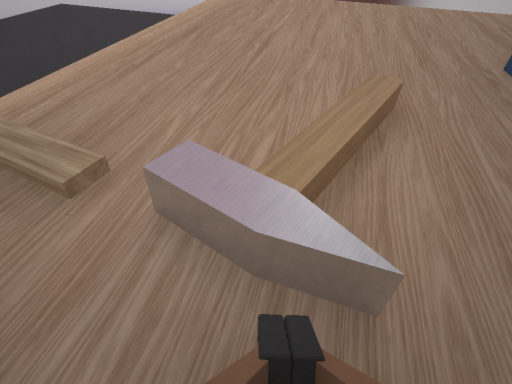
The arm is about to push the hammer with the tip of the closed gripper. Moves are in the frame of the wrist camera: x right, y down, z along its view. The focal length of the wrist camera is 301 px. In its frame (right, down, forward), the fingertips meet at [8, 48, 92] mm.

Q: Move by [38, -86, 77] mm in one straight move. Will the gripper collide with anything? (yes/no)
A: yes

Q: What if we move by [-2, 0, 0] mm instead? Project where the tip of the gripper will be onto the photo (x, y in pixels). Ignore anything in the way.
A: [275, 348]
